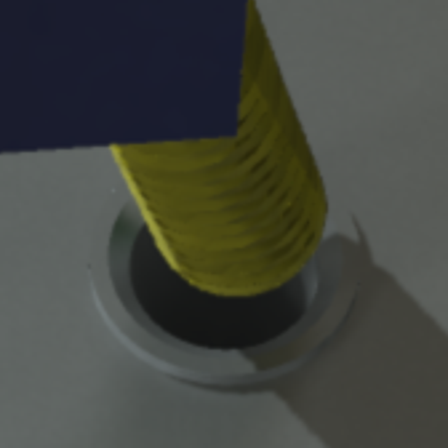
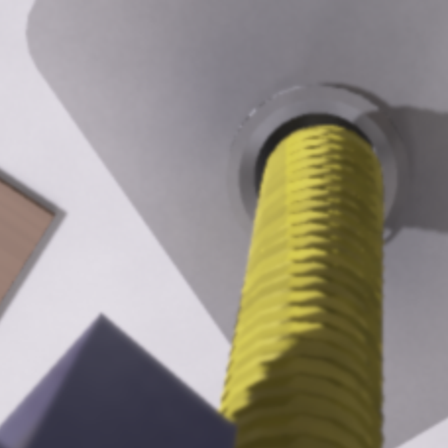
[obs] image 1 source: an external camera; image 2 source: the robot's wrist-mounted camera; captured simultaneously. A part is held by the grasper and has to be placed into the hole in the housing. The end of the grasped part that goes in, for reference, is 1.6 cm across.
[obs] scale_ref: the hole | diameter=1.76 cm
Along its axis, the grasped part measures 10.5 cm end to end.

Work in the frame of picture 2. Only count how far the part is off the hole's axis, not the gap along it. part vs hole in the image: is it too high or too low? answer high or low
high
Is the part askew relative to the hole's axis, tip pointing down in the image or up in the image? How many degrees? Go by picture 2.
Up, 14.6°
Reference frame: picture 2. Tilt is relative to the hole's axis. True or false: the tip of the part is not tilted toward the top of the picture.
False
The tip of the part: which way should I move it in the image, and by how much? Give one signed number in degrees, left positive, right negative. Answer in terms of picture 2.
3.2°
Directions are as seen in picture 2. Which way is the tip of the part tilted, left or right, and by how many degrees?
Right, 3.2 degrees
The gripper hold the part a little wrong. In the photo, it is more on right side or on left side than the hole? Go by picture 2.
Right side
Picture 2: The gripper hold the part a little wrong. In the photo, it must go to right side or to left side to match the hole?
Left side
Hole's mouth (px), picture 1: [224, 256]
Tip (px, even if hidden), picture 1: [242, 219]
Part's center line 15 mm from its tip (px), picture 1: [214, 153]
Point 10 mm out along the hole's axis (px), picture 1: [229, 199]
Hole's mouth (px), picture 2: [317, 179]
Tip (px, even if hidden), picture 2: [324, 179]
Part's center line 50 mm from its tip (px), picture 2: [302, 397]
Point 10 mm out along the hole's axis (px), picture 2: [318, 193]
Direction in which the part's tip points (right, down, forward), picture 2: [0.06, -0.56, 0.83]
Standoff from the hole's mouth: 6.1 mm
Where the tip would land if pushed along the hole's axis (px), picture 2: [324, 171]
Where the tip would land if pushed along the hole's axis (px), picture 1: [239, 253]
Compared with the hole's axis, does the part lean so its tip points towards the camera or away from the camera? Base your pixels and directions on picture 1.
Away
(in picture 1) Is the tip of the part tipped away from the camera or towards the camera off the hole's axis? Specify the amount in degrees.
Away, 9.7°
